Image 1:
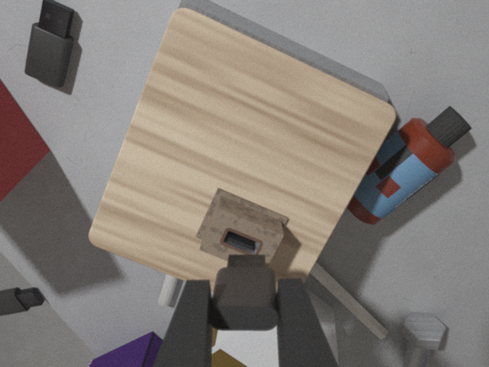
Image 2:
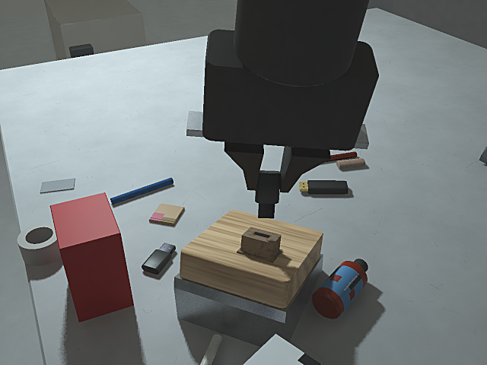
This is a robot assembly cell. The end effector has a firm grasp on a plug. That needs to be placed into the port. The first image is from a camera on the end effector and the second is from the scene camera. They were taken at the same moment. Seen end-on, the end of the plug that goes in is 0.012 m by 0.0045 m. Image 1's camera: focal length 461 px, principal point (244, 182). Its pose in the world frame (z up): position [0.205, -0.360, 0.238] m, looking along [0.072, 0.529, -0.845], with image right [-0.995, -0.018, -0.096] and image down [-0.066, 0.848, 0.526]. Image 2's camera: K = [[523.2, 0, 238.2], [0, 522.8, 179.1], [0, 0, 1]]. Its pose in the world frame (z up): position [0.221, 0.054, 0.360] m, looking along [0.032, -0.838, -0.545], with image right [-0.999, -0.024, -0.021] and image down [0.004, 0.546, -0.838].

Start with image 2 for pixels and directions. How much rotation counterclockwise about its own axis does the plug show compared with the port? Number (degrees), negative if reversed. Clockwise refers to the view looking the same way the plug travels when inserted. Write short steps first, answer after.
Across its tip, its midline runs from (257, 217) to (273, 217)
Matched to the port, that would run from (258, 215) to (273, 218)
So it's rolled about 25° counterclockwise
=> 25
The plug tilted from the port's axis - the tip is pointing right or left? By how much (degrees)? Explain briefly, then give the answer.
Tip at (265, 217)
30 mm back along its center line: (268, 178)
If it were straight, that would be at (269, 179)
The difference has a component of 1.8 px left
At about 1.38 px/mm, that's 1.8 / 1.38 = 1.3 mm
Its rear end leans asin(1.3 / 30) = 2° that way, so its tip points right
=> right, 2°
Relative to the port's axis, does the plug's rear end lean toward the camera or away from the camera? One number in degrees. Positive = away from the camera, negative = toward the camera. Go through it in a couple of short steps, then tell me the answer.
Tip at (265, 217)
30 mm back along its center line: (268, 178)
If it were straight, that would be at (269, 179)
The difference has a component of 0.9 px away from the camera
At about 0.46 px/mm, that's 0.9 / 0.46 = 2.0 mm
Its rear end leans asin(2.0 / 30) = 4° that way, so its tip points toward the camera
=> 4
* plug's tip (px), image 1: (246, 260)
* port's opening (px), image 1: (241, 242)
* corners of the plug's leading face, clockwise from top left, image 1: (228, 254), (265, 254), (265, 267), (228, 266)
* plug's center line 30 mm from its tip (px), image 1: (244, 307)
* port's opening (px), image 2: (261, 235)
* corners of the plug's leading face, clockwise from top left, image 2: (257, 216), (273, 216), (274, 218), (258, 218)
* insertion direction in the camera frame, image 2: [-0.08, 0.94, 0.34]
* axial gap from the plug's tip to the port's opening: 14.4 mm
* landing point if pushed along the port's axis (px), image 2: (263, 234)
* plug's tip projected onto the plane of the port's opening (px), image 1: (246, 241)
